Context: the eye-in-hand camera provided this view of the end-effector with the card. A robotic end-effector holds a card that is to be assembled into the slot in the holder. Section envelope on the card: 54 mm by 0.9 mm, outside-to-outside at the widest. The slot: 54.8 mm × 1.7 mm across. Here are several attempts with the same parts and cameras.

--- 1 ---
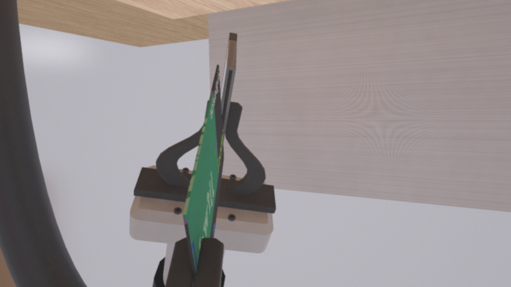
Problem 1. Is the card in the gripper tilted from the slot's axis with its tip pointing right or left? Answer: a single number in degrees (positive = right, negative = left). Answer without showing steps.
2.3

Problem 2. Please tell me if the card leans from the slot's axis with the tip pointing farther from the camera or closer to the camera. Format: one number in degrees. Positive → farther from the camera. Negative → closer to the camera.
-0.8

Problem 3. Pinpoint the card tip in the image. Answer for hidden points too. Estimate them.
(220, 115)

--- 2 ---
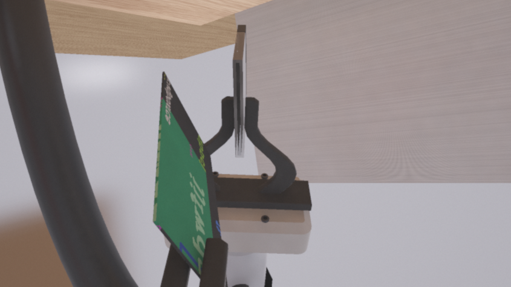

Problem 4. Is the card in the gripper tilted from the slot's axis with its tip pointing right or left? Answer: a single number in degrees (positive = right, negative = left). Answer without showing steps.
-10.9

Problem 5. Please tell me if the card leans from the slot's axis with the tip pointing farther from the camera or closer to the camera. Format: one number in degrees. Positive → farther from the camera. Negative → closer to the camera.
2.9

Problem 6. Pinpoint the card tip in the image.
(188, 117)

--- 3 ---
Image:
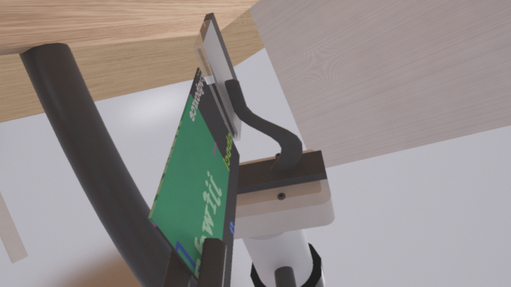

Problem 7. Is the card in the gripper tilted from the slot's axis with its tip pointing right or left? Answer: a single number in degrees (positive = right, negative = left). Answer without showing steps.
0.0

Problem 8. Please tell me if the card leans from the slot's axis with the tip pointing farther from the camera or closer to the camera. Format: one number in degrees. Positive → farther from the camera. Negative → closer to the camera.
0.0

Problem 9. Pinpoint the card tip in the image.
(220, 115)
